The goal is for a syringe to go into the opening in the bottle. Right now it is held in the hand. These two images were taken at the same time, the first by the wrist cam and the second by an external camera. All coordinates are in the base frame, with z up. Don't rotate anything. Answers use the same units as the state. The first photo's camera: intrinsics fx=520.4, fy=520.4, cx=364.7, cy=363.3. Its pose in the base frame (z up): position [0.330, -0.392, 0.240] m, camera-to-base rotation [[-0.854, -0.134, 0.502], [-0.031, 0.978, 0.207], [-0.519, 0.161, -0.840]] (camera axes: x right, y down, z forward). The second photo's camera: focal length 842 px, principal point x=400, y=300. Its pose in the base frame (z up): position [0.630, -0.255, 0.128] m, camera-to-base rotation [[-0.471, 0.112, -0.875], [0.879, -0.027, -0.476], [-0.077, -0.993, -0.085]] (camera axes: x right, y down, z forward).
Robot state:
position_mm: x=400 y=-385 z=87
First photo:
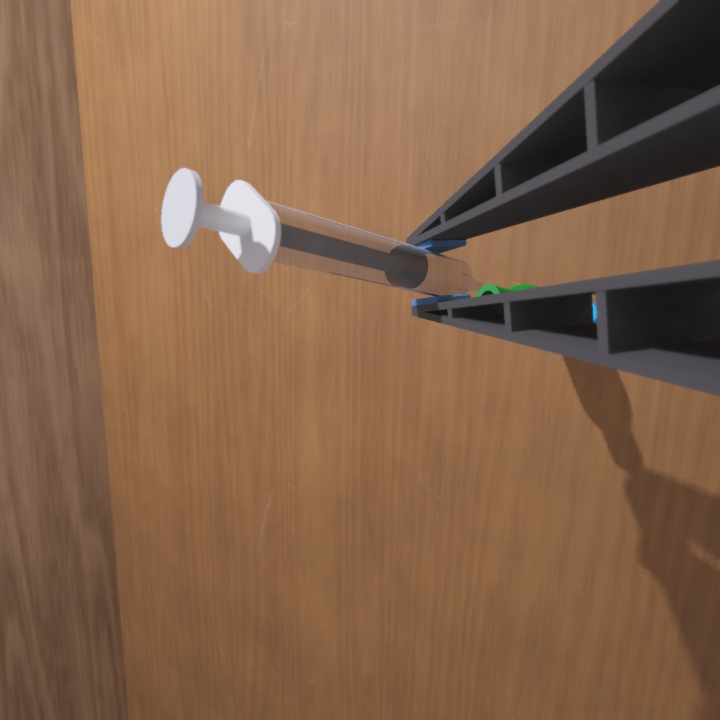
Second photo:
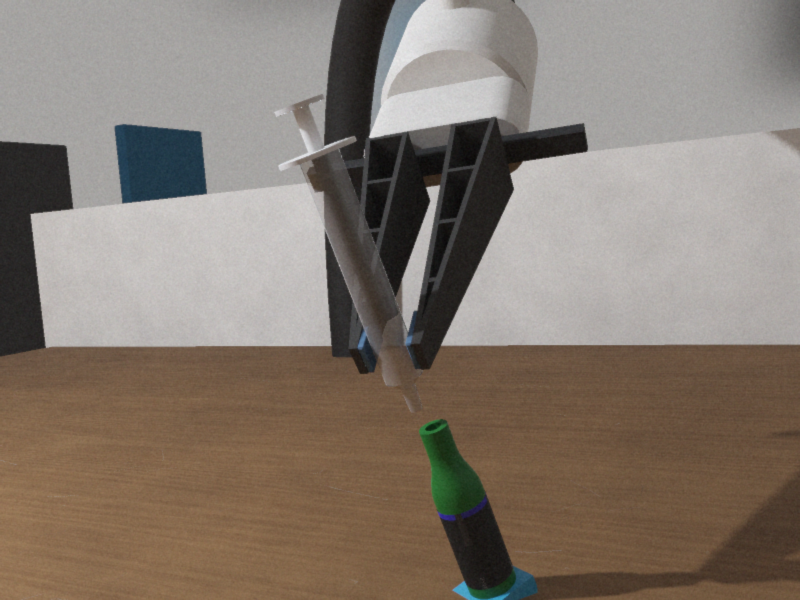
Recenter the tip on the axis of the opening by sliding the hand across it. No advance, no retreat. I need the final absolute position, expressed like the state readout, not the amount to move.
x=400 y=-382 z=88
